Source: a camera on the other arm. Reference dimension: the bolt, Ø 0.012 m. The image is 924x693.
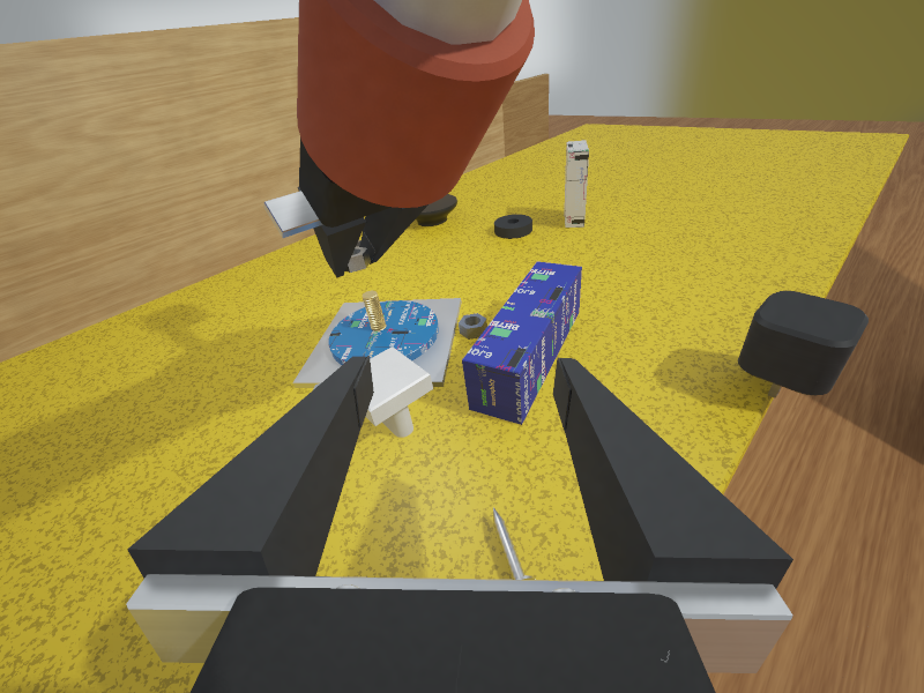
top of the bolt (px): (369,294)
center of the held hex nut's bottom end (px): (355,266)
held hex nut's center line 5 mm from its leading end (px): (353,259)
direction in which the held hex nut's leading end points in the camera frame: [0.13, 0.83, 0.55]
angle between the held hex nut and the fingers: 47.8°
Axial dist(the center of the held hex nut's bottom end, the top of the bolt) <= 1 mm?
no
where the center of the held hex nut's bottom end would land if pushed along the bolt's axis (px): (364,297)
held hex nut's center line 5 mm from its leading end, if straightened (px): (353,259)
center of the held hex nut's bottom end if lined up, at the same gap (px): (360,263)
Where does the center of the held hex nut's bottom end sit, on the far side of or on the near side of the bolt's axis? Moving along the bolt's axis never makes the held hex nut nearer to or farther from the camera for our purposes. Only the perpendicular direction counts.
near side
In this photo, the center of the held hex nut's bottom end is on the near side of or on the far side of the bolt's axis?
near side
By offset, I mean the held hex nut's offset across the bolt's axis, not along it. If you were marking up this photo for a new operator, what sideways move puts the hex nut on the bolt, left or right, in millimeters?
Right, 4 mm
